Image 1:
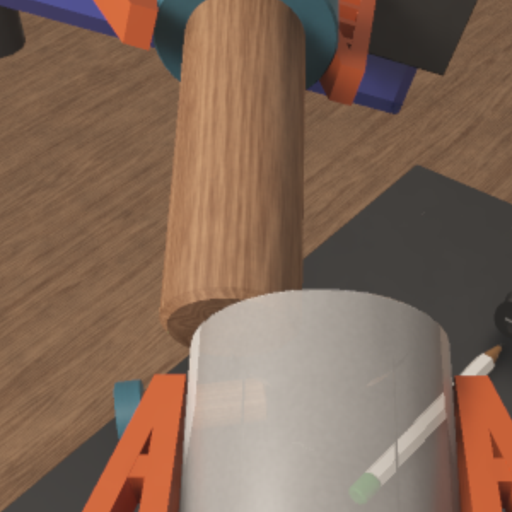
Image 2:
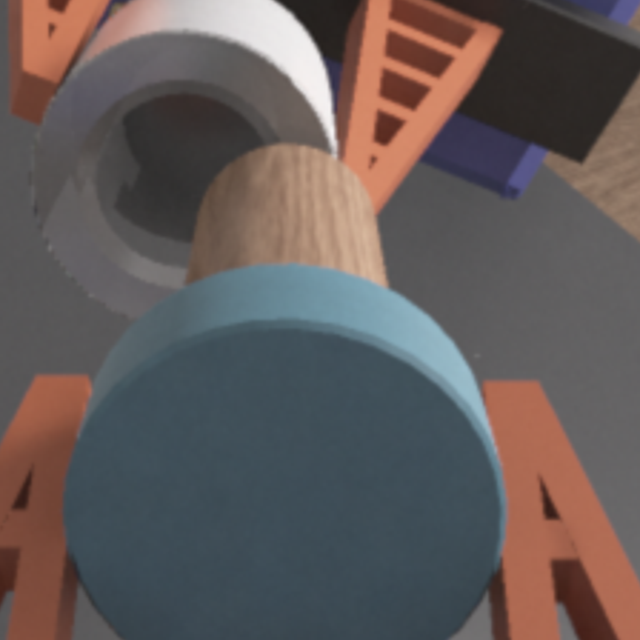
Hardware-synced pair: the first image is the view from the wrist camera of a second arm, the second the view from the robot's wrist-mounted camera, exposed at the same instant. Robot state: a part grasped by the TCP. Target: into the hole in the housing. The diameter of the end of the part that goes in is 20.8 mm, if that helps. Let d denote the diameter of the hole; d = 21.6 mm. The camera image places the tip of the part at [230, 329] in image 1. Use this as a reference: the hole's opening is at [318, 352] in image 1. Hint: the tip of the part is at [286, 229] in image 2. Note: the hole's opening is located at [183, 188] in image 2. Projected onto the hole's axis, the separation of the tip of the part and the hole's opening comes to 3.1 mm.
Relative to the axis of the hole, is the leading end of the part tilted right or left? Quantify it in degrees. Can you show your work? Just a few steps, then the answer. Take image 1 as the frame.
Leading end at [230, 329]
50 mm back along its center line: [243, 67]
If it were straight, that would be at [243, 67]
The difference has a component of 0.0 px left
At about 5.89 px/mm, that's 0.0 / 5.89 = 0.0 mm
Its rear end leans asin(0.0 / 50) = 0° that way
=> 0 deg
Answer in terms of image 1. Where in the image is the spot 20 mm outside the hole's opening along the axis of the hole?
[319, 234]
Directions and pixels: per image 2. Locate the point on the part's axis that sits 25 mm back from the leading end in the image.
[284, 308]
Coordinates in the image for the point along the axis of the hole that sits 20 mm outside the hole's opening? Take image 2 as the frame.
[169, 243]
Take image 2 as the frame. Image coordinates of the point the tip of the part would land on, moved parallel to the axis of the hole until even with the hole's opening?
[286, 220]
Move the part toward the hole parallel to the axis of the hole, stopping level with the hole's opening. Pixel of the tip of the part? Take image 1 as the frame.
[229, 349]
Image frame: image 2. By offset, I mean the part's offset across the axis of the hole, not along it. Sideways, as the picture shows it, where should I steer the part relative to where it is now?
Further left
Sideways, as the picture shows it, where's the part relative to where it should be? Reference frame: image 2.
Too far right
